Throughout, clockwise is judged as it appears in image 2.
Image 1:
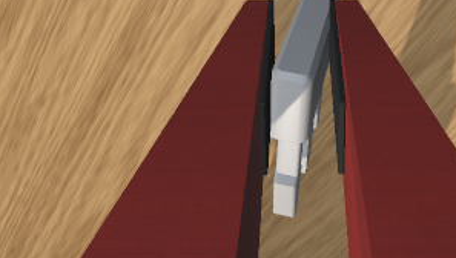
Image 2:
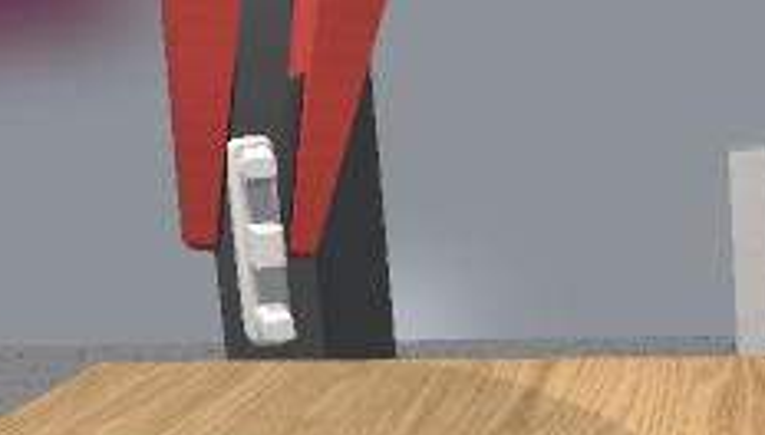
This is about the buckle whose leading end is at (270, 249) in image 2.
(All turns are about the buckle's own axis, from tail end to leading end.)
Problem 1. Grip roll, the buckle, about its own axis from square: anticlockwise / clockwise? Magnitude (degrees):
anticlockwise, 12°
